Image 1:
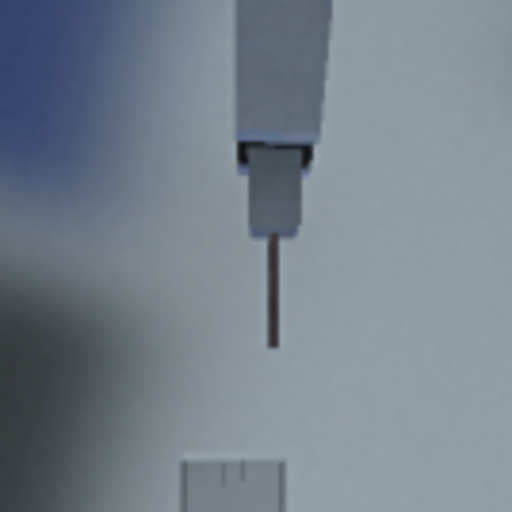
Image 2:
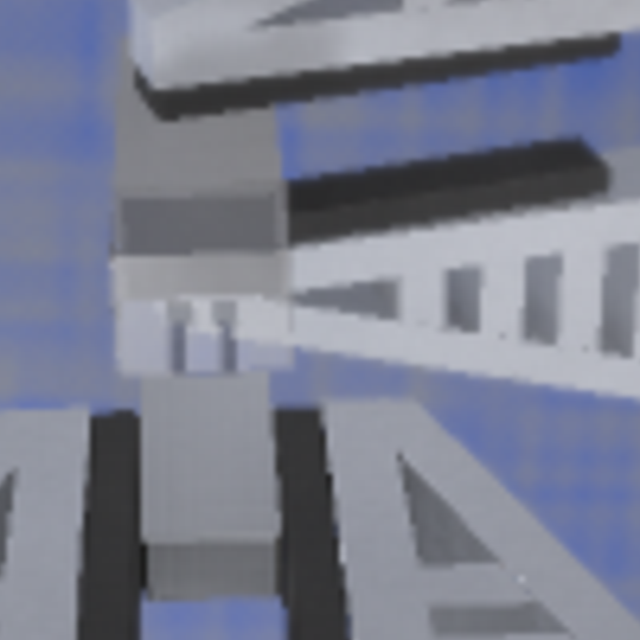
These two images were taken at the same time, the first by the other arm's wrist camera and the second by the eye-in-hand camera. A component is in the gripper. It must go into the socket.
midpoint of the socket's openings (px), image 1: (233, 455)
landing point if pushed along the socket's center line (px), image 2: (199, 266)
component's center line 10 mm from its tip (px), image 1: (273, 193)
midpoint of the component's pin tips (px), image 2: (201, 330)
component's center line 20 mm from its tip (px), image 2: (210, 547)
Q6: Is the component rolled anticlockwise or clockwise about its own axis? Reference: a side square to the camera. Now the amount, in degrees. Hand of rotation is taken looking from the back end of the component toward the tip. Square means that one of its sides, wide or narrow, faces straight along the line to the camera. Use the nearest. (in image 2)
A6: Can't tell exactly from this view: somewhere between 18.0° clockwise and 10.0° anticlockwise. I'd look again from closer, or from another side.
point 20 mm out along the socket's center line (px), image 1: (233, 150)
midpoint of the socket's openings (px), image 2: (203, 313)
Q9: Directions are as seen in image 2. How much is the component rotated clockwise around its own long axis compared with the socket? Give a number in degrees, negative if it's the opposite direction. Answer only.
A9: 0.7
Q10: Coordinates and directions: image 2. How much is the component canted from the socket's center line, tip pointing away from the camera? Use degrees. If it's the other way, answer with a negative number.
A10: -0.5
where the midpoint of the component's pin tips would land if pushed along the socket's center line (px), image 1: (273, 455)
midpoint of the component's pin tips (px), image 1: (273, 348)
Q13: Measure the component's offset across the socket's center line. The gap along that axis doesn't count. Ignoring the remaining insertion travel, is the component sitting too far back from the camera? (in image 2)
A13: No.
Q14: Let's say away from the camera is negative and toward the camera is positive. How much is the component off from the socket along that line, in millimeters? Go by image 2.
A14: +2.9 mm
